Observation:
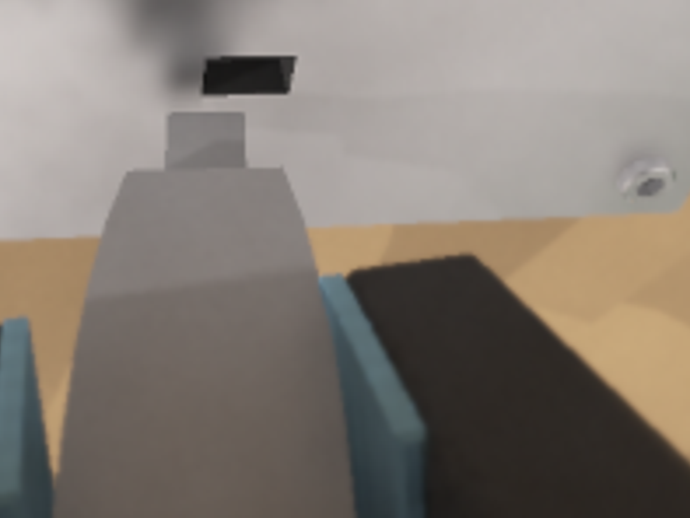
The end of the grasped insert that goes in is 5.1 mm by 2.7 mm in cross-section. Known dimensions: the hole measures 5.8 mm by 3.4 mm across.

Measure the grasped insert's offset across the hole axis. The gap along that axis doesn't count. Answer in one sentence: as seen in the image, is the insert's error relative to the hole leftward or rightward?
Its error is leftward.
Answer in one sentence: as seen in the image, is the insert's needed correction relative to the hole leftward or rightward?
Its needed correction is rightward.
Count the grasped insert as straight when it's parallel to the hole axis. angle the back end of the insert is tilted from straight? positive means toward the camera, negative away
+7°
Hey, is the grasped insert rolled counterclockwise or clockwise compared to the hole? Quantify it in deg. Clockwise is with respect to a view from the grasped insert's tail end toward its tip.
counterclockwise, 7°
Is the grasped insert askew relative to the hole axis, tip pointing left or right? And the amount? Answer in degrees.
right, 6°
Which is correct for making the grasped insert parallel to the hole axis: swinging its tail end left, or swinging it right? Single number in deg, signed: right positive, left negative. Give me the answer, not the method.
6
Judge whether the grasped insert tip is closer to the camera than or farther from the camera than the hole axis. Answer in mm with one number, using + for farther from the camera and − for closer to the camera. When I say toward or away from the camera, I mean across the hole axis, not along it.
1.7
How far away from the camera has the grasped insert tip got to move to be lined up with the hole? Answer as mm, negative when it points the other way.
-1.7
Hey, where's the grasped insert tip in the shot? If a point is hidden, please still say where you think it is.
(206, 126)
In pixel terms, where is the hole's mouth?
(248, 76)
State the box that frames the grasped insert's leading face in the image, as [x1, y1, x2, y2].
[166, 110, 244, 141]
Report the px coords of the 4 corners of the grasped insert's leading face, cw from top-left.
(166, 112), (244, 110), (244, 140), (169, 141)
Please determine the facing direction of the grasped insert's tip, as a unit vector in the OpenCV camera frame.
[-0.03, -0.67, 0.74]
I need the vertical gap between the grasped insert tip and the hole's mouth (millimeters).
2.2 mm
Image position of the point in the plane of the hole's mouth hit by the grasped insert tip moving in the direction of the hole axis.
(202, 102)
